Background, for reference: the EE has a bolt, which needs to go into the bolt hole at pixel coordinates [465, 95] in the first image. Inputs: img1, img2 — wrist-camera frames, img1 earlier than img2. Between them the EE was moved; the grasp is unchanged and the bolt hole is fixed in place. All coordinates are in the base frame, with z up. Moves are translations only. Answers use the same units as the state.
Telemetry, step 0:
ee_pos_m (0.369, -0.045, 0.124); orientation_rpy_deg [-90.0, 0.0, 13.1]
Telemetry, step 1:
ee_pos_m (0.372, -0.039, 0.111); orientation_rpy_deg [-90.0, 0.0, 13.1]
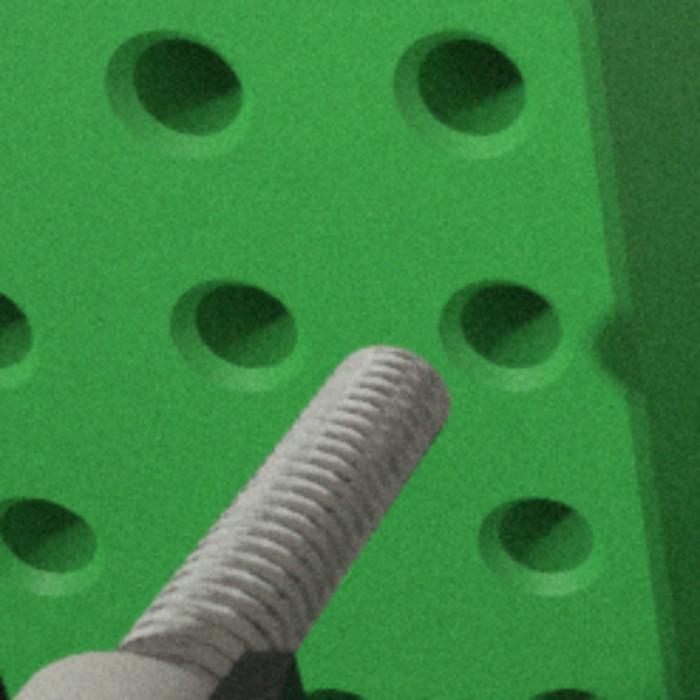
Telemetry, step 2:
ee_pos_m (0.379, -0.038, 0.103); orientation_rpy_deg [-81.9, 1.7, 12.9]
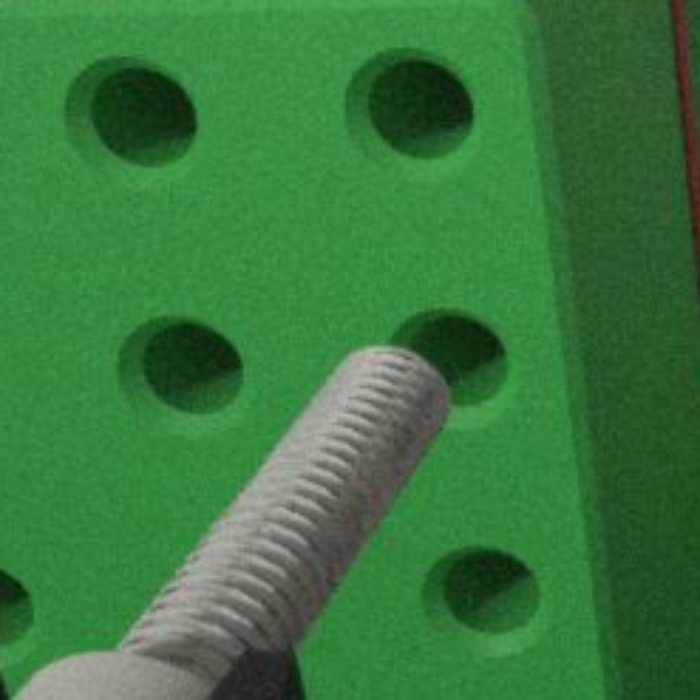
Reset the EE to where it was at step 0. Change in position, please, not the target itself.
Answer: (-0.010, -0.007, 0.021)
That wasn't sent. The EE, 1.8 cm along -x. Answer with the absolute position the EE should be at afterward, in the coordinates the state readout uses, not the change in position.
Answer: (0.361, -0.038, 0.103)
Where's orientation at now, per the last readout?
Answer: [-81.9, 1.7, 12.9]
